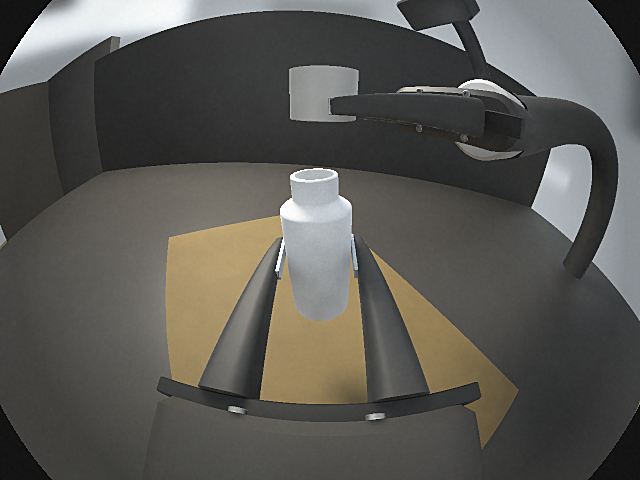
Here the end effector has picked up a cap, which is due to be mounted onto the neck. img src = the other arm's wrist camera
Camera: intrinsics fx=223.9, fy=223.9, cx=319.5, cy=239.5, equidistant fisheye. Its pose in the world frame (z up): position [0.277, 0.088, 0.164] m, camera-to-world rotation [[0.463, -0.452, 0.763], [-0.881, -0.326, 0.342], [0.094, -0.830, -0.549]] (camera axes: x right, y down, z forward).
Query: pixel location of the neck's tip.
(314, 174)

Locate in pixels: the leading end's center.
(322, 118)

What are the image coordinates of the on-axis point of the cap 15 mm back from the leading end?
(323, 81)

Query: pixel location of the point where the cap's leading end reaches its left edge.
(290, 118)

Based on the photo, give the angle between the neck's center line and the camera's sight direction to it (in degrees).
75 deg

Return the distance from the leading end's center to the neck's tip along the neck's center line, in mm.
23.3 mm

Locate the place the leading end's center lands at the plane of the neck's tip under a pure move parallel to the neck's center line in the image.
(325, 173)

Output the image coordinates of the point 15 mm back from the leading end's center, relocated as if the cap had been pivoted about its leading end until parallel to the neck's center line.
(321, 81)

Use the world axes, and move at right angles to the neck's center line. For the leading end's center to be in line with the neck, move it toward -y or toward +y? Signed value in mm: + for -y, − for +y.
-4.1

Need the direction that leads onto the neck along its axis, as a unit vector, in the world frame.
[0.04, -0.13, -0.99]

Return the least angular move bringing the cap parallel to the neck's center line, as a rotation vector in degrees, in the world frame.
[-5, 3, -1]

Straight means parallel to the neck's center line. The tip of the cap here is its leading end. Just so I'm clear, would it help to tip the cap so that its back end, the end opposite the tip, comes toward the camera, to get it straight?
No

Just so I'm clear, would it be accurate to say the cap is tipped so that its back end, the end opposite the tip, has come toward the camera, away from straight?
Yes

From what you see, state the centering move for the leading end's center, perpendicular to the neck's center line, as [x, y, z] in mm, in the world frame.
[-2.1, 4.1, -0.6]

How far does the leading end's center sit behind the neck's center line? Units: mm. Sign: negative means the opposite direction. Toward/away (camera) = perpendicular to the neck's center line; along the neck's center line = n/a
-0.1

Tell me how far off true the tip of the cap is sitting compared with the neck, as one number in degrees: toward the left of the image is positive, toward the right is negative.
4°

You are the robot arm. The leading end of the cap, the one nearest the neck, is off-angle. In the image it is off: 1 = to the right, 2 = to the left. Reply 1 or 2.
2
